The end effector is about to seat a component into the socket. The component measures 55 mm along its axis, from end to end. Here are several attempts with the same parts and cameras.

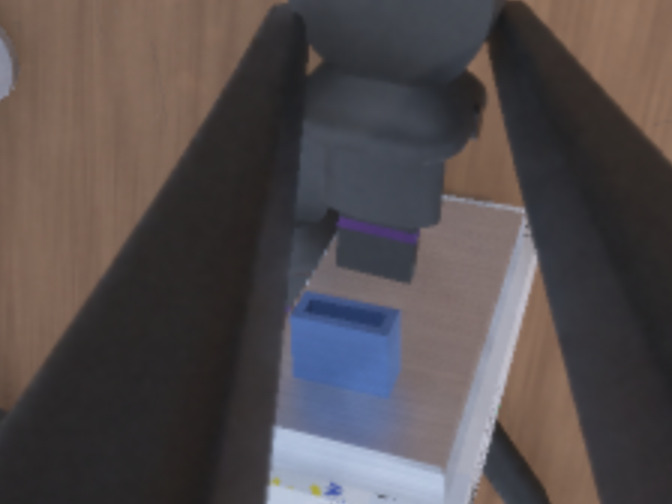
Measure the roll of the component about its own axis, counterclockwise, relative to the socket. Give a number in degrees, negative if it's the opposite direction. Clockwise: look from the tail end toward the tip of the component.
0

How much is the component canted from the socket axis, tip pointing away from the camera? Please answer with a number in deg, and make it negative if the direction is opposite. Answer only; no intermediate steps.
-3

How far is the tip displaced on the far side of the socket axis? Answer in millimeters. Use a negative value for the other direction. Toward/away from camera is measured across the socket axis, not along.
-2.2

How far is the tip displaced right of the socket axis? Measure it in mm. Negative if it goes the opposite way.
4.4

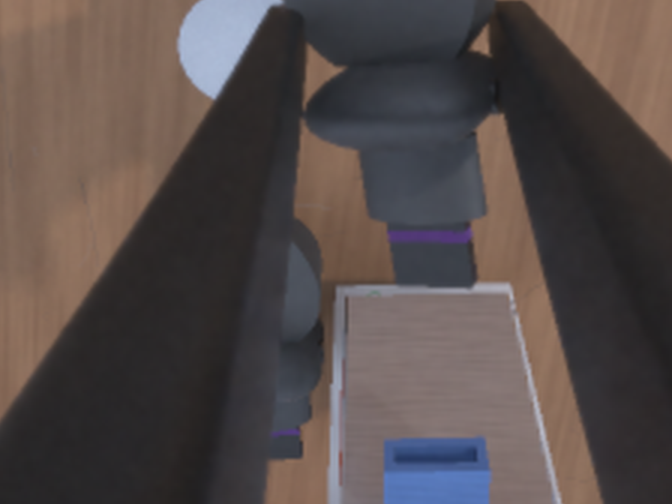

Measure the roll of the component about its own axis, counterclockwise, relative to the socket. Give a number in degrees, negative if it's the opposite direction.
-23

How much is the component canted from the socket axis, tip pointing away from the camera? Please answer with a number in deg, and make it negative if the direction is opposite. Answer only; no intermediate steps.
-13

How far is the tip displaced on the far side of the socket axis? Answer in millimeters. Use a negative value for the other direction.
-0.2

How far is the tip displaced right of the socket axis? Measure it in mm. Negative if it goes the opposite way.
0.0
